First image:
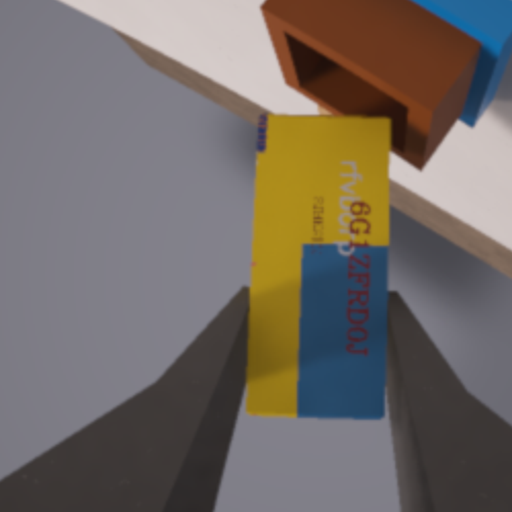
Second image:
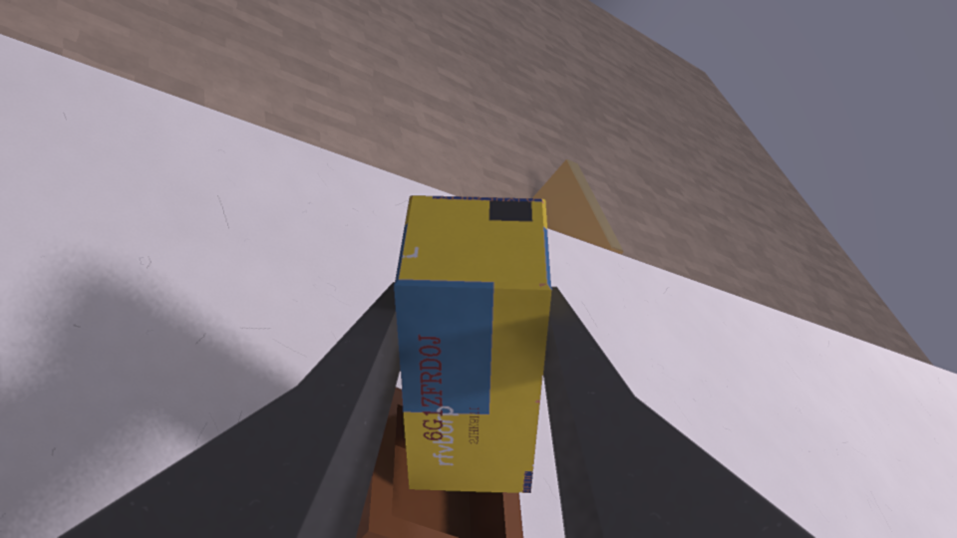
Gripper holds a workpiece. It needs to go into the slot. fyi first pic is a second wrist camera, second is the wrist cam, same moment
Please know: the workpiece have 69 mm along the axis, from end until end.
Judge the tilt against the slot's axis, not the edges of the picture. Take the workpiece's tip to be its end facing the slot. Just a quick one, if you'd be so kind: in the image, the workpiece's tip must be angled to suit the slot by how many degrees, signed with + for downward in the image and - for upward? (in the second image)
-26°

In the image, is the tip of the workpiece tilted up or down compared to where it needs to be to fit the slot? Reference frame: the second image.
down

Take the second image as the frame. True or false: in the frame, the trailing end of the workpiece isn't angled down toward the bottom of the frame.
True

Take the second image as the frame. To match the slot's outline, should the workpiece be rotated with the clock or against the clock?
against

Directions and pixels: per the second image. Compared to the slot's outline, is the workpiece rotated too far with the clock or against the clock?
with

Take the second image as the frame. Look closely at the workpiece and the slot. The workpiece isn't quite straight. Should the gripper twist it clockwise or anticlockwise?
anticlockwise

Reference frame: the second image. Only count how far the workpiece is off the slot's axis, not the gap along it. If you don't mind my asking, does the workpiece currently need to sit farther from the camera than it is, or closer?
closer

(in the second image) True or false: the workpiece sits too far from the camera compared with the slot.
True

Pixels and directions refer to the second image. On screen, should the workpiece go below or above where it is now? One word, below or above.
below

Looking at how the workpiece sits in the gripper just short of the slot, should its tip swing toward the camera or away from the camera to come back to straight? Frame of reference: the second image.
Its tip should swing 22° toward the camera.
